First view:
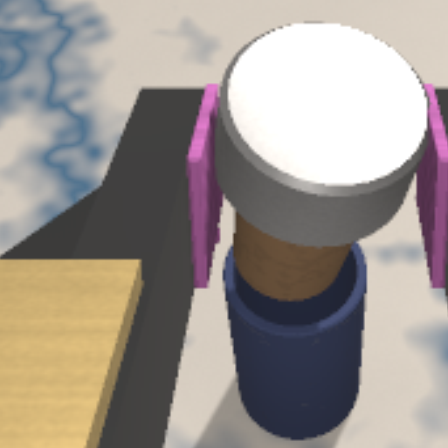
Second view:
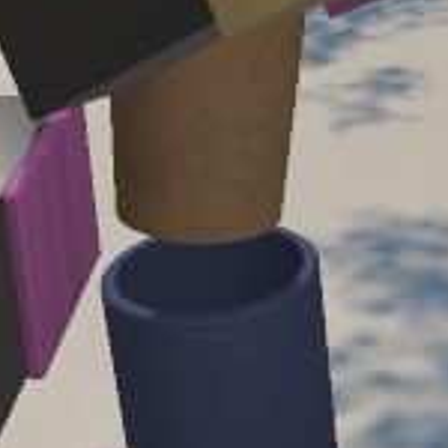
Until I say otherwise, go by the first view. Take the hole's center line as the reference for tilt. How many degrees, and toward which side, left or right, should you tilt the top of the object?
9 degrees, left
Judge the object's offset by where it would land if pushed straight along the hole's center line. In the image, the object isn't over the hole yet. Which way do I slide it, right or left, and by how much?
Right, 1 mm
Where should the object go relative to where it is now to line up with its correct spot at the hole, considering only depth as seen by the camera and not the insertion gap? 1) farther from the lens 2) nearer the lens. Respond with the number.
1
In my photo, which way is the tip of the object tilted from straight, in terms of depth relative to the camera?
Away from the camera
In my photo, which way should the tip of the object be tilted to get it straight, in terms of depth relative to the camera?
Toward the camera
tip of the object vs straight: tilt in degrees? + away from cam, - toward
+3°
